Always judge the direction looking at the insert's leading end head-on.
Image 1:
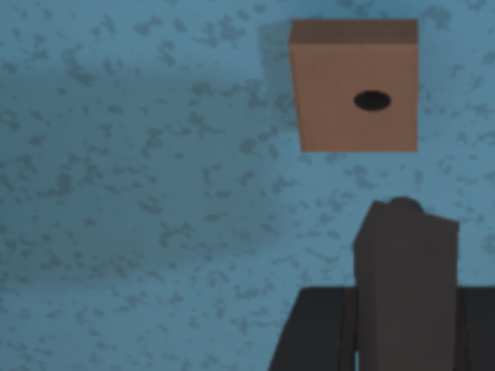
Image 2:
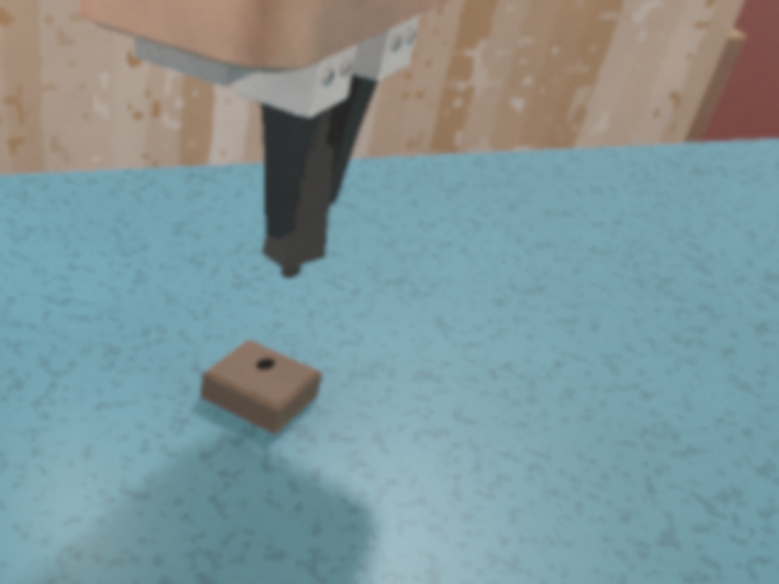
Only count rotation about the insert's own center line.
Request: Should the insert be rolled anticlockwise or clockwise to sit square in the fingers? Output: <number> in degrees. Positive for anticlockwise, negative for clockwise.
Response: -20
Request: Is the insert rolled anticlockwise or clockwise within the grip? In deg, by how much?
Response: Anticlockwise, 20°
